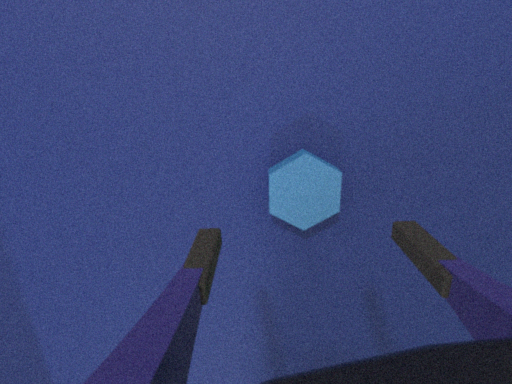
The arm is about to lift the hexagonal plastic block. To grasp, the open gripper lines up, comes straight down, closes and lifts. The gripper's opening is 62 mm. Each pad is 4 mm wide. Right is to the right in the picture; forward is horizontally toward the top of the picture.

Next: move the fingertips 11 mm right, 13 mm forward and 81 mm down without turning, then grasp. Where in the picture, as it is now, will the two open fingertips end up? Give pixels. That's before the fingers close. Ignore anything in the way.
(255, 154) and (357, 150)

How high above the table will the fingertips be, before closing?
4 mm

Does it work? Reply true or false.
false

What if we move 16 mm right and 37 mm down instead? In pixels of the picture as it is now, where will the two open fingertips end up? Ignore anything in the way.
(264, 199) and (393, 194)

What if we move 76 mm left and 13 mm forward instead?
(9, 203) and (179, 196)

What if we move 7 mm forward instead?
(220, 217) and (394, 211)

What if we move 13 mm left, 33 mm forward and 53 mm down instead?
(206, 126) and (331, 120)
